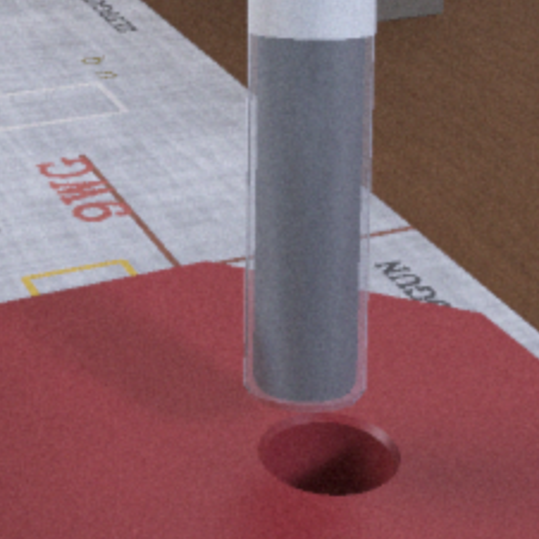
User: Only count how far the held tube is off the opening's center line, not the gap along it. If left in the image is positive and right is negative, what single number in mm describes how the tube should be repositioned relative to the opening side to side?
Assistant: -3.0 mm
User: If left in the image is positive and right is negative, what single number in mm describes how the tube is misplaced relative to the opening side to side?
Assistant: +3.0 mm
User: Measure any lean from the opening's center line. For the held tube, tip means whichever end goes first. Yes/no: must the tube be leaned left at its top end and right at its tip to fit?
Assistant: no
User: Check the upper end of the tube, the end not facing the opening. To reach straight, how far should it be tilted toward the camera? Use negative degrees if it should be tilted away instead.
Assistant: 13.3°
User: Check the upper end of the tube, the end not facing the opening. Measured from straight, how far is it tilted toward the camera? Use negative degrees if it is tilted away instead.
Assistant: -13.3°
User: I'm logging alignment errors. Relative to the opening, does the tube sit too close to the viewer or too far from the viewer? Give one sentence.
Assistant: It sits too close to the viewer.
